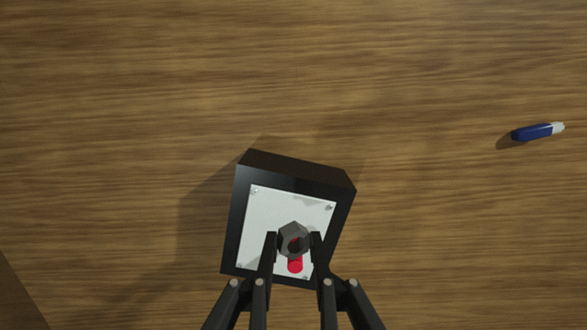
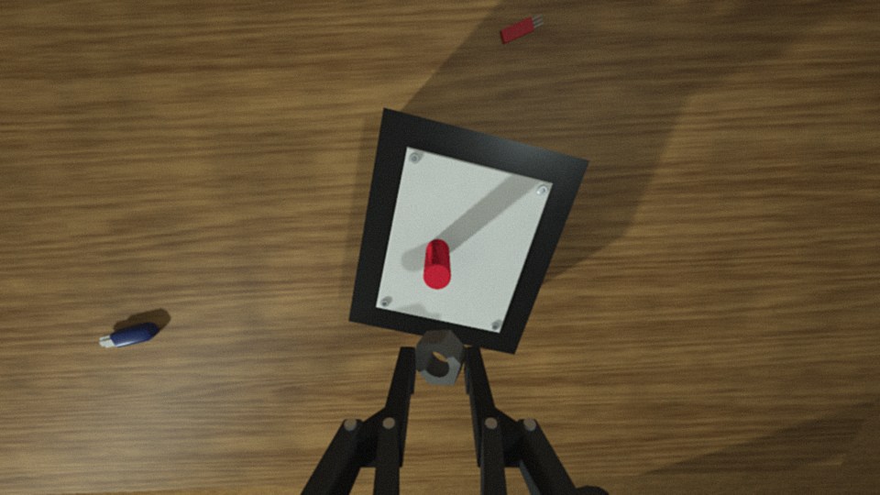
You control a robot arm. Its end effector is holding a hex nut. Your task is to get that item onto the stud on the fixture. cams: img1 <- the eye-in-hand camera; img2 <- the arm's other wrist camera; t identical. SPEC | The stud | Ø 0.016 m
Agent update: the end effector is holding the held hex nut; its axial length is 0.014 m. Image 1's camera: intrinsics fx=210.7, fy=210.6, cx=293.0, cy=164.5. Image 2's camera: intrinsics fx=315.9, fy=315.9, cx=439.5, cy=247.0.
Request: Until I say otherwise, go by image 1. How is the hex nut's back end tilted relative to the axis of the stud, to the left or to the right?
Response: Right
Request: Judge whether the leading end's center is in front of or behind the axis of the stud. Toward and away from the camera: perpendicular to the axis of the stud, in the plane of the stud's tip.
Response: In front
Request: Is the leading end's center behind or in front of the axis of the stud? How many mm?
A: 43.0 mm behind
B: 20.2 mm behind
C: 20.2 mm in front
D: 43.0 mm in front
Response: D
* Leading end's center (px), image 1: (290, 234)
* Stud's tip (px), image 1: (295, 267)
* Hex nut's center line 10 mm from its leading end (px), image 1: (294, 242)
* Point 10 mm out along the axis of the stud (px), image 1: (295, 276)
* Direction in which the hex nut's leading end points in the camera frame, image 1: [-0.37, -0.33, 0.87]
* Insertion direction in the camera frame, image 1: [0.00, -0.34, 0.94]
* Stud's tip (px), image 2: (437, 277)
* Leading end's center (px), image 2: (444, 349)
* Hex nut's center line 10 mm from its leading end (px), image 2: (437, 360)
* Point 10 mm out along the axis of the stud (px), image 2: (436, 285)
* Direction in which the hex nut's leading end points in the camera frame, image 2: [0.37, -0.30, 0.88]
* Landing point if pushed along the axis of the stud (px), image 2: (444, 343)
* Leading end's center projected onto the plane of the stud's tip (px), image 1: (290, 230)
